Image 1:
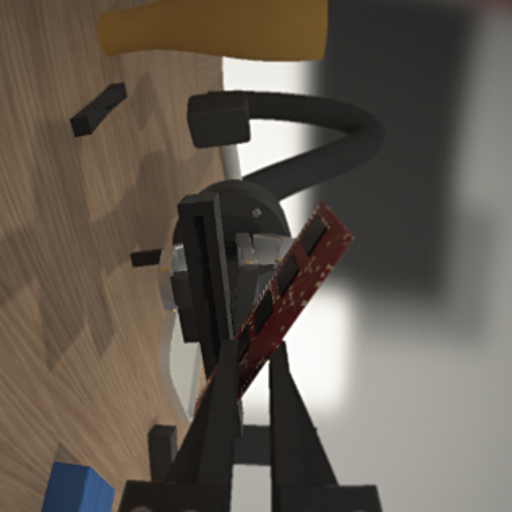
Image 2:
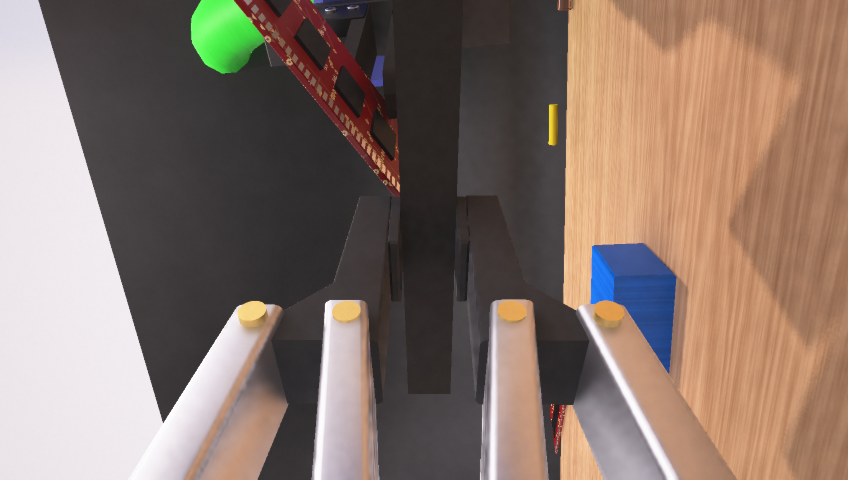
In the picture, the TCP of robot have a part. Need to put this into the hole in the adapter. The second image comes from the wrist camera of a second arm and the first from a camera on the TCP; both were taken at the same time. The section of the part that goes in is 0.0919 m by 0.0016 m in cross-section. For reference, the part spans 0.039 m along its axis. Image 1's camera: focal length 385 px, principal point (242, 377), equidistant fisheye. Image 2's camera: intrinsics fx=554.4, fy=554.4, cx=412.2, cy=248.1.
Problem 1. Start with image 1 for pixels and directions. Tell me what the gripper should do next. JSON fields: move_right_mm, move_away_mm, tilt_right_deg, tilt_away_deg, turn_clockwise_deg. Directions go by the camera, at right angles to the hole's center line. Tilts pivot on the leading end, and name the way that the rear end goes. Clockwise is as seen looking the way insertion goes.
{"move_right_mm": -12.0, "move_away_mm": 13.2, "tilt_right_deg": -1, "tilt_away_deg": 0, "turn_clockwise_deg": -33}
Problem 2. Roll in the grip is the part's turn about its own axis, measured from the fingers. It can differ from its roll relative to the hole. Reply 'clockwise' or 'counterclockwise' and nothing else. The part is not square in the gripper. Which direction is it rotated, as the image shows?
clockwise
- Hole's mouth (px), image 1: (215, 339)
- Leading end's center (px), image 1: (251, 312)
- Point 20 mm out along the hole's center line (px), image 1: (209, 371)
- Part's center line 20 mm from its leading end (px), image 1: (251, 342)
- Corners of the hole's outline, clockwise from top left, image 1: (192, 218), (203, 217), (232, 427), (225, 427)
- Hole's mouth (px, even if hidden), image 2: (426, 196)
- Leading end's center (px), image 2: (365, 156)
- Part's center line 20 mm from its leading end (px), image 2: (371, 119)
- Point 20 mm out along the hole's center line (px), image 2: (426, 156)
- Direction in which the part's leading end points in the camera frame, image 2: [-0.01, 0.61, -0.79]
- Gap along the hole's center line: 0.7 mm
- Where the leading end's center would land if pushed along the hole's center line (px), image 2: (364, 157)
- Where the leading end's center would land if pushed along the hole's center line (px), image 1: (251, 311)
